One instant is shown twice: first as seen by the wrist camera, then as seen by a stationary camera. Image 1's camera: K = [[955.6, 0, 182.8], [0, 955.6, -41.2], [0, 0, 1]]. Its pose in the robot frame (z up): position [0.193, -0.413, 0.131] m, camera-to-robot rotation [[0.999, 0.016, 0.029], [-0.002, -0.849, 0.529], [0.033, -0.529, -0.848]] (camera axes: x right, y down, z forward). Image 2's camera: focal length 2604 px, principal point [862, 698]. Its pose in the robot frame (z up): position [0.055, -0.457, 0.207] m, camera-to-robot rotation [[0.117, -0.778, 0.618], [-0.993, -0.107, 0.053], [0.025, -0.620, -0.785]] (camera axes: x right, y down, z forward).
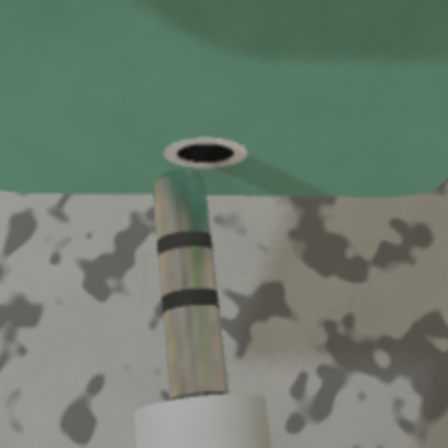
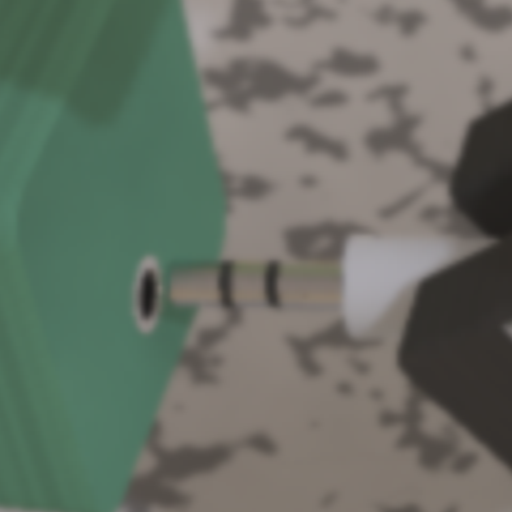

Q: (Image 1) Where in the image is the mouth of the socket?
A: [205, 153]
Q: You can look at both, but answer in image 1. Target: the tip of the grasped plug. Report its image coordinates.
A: [178, 176]
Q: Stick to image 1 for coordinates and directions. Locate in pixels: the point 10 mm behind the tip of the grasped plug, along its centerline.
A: [193, 334]
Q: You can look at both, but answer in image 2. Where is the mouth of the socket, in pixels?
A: [147, 294]
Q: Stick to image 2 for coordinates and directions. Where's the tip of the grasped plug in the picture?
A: [168, 281]
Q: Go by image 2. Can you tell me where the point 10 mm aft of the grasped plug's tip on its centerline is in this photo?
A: [300, 285]
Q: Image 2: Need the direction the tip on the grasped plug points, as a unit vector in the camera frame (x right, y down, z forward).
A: [-1.00, -0.03, 0.00]
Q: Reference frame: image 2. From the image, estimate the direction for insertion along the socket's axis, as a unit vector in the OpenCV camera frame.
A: [-0.99, -0.11, 0.05]
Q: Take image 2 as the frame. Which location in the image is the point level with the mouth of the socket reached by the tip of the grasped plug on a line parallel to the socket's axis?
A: [130, 278]
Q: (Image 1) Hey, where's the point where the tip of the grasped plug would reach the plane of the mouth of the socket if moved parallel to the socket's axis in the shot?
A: [178, 133]
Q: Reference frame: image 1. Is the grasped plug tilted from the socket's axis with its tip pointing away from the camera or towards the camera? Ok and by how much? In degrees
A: 0°
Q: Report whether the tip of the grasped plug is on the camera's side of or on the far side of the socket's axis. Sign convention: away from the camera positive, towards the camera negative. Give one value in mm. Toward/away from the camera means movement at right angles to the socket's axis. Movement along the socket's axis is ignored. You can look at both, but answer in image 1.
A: -3.7
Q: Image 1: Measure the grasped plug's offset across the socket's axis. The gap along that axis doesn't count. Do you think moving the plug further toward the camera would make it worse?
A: Yes
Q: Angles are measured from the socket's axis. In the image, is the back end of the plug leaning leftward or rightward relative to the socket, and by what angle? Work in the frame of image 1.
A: Rightward, 6°
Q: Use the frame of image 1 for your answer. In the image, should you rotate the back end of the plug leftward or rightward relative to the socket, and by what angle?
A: Leftward, 6°
